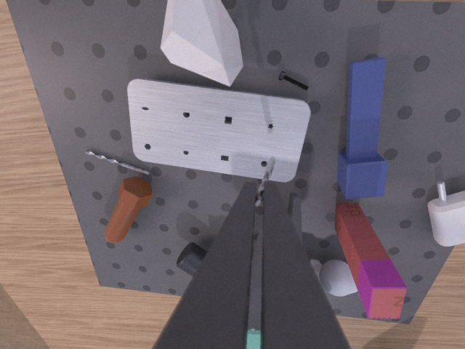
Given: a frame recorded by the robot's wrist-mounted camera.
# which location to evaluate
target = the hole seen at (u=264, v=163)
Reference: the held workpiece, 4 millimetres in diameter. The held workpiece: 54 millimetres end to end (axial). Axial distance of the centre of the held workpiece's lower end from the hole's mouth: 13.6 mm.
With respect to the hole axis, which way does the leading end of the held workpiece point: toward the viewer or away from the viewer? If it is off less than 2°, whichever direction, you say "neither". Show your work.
Leading end at (272, 159)
50 mm back along its center line: (259, 198)
If it were straight, that would be at (274, 201)
The difference has a component of 1.9 px toward the viewer
At about 1.79 px/mm, that's 1.9 / 1.79 = 1.1 mm
Its rear end leans asin(1.1 / 50) = 1° that way, so its leading end points away from the viewer
Answer: neither
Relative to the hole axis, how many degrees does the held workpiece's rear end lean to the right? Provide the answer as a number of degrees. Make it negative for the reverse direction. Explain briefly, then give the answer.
Leading end at (272, 159)
50 mm back along its center line: (259, 198)
If it were straight, that would be at (274, 201)
The difference has a component of 15.0 px to the left
At about 2.12 px/mm, that's 15.0 / 2.12 = 7.1 mm
Its rear end leans asin(7.1 / 50) = 8° that way, so its leading end points to the right
Answer: -8
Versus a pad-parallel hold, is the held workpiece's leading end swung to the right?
yes
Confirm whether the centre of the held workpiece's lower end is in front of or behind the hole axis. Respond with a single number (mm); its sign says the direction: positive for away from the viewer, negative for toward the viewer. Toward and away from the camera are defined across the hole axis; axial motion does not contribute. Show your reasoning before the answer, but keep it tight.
Leading end at (272, 159), hole at (264, 163)
Gap along the axis ≈ 13.6 mm
Pushed straight in, it lands at (272, 151)
Its miss has a component of 12.2 px toward the viewer
Scale that way ≈ 1.3 px/mm
Offset = 12.2 / 1.3 = 9.4 mm
Answer: -9.4
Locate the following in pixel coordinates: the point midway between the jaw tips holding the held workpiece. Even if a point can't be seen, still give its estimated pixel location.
(259, 191)
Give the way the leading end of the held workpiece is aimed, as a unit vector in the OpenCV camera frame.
[0.25, -0.43, 0.87]
